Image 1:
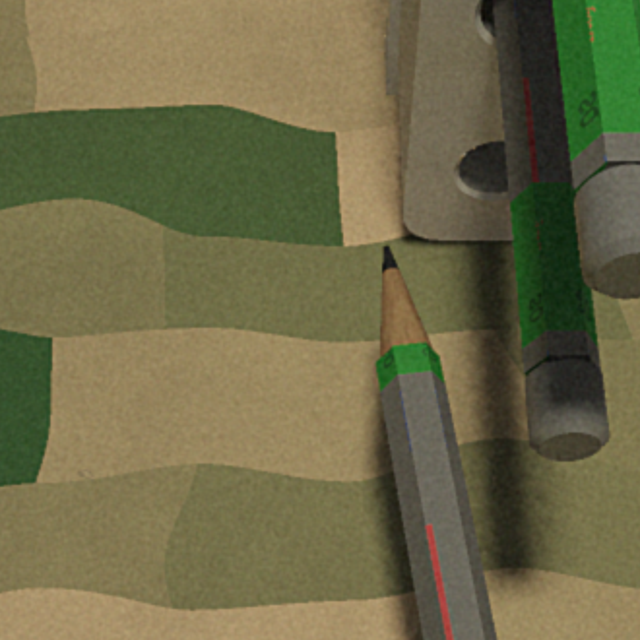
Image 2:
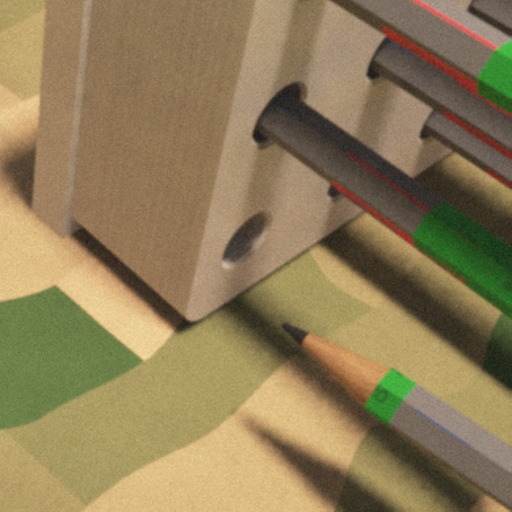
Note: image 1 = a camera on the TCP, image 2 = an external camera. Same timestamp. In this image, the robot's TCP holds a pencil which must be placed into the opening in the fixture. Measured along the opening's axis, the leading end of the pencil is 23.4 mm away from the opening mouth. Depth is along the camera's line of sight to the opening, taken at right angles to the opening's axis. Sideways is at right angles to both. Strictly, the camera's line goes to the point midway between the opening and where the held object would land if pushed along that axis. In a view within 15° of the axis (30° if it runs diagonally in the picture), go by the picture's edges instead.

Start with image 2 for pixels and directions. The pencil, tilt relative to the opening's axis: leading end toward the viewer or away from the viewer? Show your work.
If it were straight, the pencil would be seen about 71° from end-on
It's seen about 76° from end-on
Its tail end leans 76 - 71 = 5° away from the viewer, so its leading end points toward the viewer
Answer: toward

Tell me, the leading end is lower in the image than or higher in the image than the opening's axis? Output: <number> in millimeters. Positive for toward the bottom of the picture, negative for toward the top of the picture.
7.7

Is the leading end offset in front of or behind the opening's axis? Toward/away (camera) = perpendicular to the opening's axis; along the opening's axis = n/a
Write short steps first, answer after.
Image 2: leading end at [282, 324], opening at [247, 240]
Image 1: leading end at [386, 247], opening at [497, 171]
Let g be the gap along the axis, d the offset away from image 2's camera, and s the offset downward in image 2
s ≈ 7.7 mm
In image 2 it looks 13.7 mm out along the axis: 0.92 g + 0.39 d - 0.01 s = 13.7
In image 1 it looks -16.6 mm across the axis (right is positive): 0.49 d - 0.87 s = -16.6
Solving: g = 23.5 mm, d = -20.2 mm
Answer: in front

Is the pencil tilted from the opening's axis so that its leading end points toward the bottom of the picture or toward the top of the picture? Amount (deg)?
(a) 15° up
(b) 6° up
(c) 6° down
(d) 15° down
c
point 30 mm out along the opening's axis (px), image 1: [510, 328]
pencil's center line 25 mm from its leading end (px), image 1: [414, 396]
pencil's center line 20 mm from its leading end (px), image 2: [383, 392]
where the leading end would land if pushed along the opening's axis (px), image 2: [187, 243]
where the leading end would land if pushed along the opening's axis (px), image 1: [383, 123]

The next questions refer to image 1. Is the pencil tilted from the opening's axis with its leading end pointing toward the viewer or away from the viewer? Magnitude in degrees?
toward, 1°
